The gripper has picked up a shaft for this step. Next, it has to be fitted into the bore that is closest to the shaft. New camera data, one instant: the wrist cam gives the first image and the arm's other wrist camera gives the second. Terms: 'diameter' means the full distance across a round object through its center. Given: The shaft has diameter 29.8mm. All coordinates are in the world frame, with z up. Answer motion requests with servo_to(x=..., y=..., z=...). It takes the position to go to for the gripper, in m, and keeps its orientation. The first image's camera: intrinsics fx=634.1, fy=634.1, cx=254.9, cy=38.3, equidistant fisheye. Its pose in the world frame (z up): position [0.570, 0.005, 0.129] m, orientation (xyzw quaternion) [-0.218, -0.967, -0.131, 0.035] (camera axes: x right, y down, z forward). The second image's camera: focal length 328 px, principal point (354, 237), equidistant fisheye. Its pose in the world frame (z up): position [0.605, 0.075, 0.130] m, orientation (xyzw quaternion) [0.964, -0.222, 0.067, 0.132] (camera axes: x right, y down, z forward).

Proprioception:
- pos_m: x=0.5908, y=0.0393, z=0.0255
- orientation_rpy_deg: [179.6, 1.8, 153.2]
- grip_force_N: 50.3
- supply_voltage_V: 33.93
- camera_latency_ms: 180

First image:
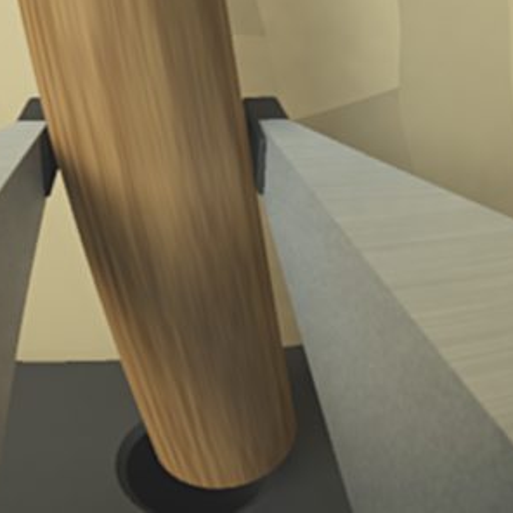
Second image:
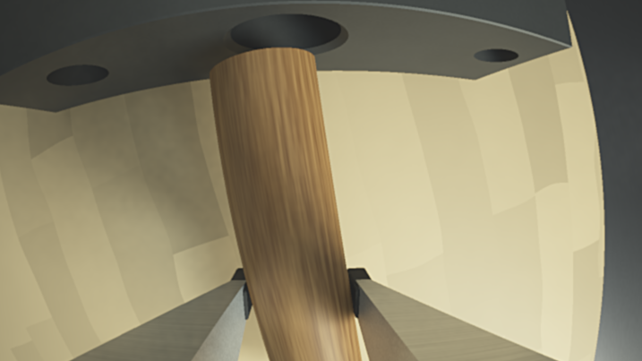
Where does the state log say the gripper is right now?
x=0.5908, y=0.0393, z=0.0255
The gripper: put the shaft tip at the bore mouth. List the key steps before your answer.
Now at x=0.5908, y=0.0393, z=0.0255
Move by x=0.0093, y=0.0048, z=0.0007
x: 0.5908 + 0.0093 = 0.6001
y: 0.0393 + 0.0048 = 0.0441
z: 0.0255 + 0.0007 = 0.0262
Final answer: servo_to(x=0.6001, y=0.0441, z=0.0262)
